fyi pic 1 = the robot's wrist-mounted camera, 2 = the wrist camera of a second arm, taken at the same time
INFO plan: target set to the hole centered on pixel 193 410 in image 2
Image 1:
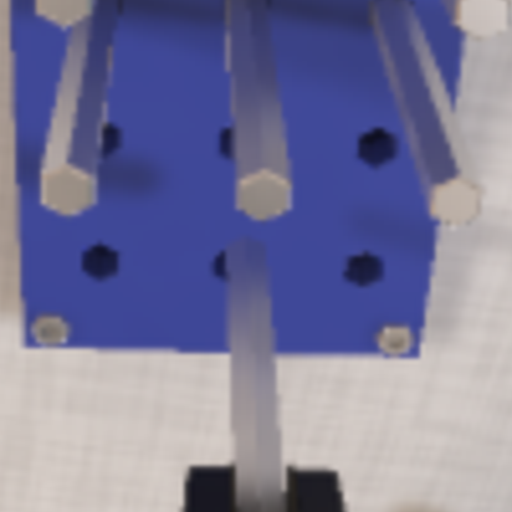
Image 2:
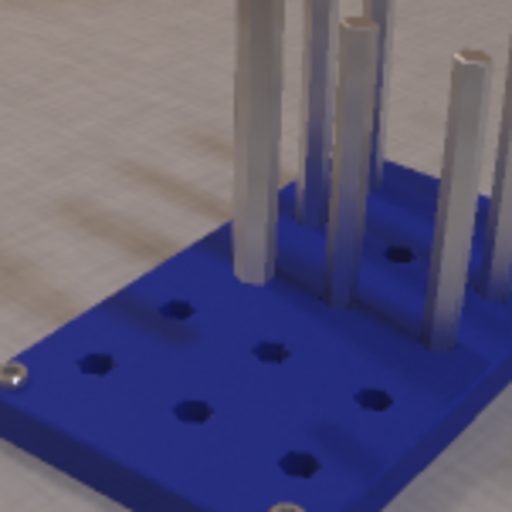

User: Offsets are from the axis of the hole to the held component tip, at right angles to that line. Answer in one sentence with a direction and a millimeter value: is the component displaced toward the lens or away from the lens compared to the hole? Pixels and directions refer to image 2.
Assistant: It is displaced 13 mm away from the lens.
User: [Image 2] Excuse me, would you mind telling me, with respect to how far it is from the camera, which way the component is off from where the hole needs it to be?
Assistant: Too far from the camera
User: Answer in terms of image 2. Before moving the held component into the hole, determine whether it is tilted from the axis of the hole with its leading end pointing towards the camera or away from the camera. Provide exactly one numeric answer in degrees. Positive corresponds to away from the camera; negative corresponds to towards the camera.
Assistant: 0
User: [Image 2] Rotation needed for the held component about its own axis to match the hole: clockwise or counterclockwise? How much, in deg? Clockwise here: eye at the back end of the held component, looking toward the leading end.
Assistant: Unclear from this view: somewhere between 26° clockwise and 7° counterclockwise. A closer look or another angle would help.
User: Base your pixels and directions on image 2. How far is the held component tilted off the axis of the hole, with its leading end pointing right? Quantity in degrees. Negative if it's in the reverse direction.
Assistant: 0
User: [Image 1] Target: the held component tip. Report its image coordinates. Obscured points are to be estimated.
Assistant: (245, 253)
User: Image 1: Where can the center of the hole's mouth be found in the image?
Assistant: (232, 266)
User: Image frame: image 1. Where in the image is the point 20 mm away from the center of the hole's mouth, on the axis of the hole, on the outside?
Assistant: (234, 331)
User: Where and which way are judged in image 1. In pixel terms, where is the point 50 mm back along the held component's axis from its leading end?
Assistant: (257, 459)
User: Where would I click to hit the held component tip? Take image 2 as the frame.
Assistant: (254, 276)
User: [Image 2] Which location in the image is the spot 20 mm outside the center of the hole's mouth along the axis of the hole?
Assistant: (194, 320)
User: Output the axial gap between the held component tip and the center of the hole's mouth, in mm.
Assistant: 22 mm
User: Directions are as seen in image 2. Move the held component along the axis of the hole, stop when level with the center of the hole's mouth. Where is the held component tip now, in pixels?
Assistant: (249, 371)
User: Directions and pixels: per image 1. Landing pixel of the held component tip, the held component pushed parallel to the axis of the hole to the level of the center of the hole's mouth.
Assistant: (241, 187)
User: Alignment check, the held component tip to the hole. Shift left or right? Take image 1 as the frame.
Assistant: Left
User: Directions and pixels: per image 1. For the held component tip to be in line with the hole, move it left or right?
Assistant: Left
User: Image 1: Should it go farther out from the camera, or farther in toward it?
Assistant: Farther out from the camera, 16 mm.
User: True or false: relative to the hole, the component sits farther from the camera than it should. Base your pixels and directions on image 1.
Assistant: False
